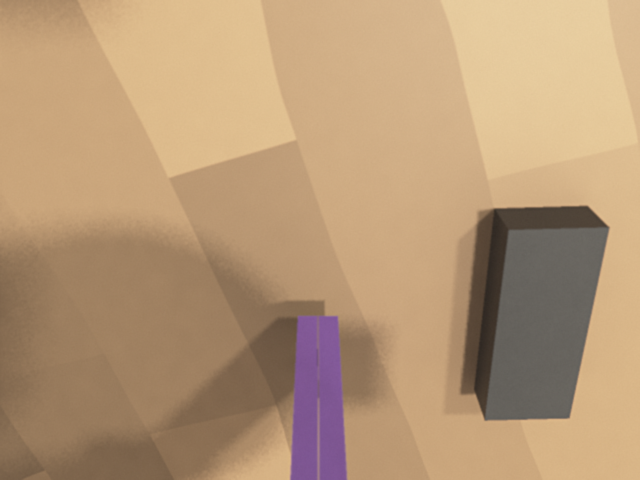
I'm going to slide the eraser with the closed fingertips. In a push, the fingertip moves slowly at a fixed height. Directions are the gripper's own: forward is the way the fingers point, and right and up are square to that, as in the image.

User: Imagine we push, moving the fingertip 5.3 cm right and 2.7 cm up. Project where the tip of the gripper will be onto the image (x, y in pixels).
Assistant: [547, 247]

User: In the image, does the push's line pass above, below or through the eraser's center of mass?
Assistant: Above it

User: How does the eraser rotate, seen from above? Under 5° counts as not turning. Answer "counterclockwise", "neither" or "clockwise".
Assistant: clockwise
